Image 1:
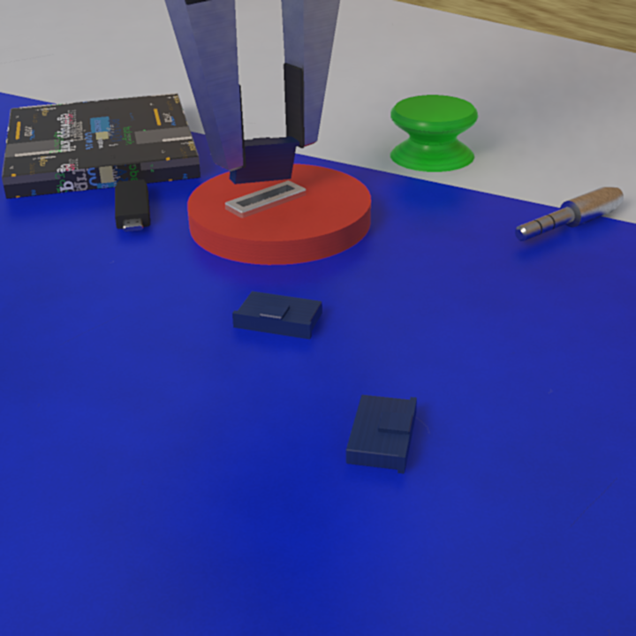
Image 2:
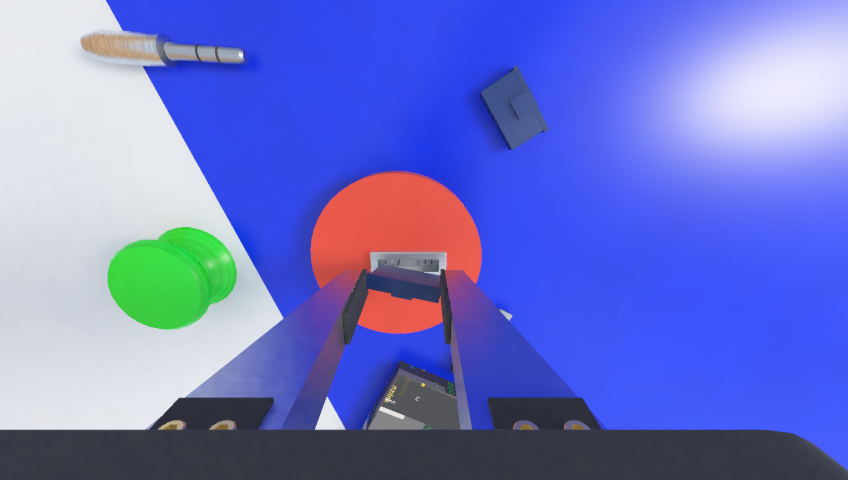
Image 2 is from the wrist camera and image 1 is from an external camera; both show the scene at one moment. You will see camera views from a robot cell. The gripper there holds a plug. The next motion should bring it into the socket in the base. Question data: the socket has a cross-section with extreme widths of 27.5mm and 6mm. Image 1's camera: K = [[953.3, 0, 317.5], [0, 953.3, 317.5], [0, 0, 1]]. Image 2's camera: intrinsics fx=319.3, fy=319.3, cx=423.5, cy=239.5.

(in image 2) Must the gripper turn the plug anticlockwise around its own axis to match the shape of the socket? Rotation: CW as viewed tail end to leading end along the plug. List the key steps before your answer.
Across its leading end, its midline runs from [379, 269] to [441, 281]
Matched to the socket, that would run from [379, 274] to [442, 277]
So it's rolled about 9° clockwise
Answer: Yes
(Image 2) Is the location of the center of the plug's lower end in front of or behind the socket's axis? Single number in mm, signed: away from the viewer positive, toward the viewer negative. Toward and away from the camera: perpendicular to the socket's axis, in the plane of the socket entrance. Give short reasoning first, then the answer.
Image 2: leading end at [410, 275], socket at [408, 265]
Image 1: leading end at [260, 179], socket at [265, 195]
Let g be the gap along the axis, d the offset away from image 2's camera, and s the offset to the right in image 2
s ≈ 1.5 mm
In image 2 it looks 4.0 mm out along the axis: 0.38 g + 0.93 d - 0.01 s = 4.0
In image 1 it looks 6.8 mm out along the axis: 0.91 g + 0.36 d - 0.2 s = 6.8
Solving: g = 7.3 mm, d = 1.3 mm
Answer: 1.3
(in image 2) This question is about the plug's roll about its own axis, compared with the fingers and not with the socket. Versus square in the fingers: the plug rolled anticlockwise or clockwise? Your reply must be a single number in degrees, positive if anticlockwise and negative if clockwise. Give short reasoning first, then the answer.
Across its leading end, its midline runs from [379, 269] to [441, 281]
Square in the fingers, that would run from [379, 274] to [442, 276]
So it's rolled about 9° clockwise
Answer: -9
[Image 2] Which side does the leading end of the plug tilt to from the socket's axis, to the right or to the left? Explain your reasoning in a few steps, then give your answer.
Leading end at [410, 275]
10 mm back along its center line: [406, 282]
If it were straight, that would be at [409, 285]
The difference has a component of 3.8 px to the left
At about 2.53 px/mm, that's 3.8 / 2.53 = 1.5 mm
Its tail end leans asin(1.5 / 10) = 9° that way, so its leading end points to the right
Answer: Right
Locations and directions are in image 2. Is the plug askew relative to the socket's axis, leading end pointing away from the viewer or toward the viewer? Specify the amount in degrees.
7 degrees away
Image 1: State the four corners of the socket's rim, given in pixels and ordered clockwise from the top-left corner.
[235, 202], [287, 184], [296, 188], [243, 207]
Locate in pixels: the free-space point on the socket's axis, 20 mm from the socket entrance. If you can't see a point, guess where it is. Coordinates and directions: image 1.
[263, 150]
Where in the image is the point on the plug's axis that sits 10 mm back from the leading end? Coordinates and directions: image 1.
[263, 157]
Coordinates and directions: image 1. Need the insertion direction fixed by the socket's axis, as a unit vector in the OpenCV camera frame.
[0.02, 0.85, 0.53]
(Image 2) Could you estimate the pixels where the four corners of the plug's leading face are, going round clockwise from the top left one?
[380, 263], [442, 275], [440, 288], [379, 275]
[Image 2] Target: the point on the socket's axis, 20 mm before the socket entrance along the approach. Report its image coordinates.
[405, 285]
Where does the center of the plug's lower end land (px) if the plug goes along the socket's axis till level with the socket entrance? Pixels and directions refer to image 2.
[411, 269]
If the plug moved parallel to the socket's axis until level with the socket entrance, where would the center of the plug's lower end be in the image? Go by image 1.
[261, 195]
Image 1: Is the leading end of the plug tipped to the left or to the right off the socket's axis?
Left
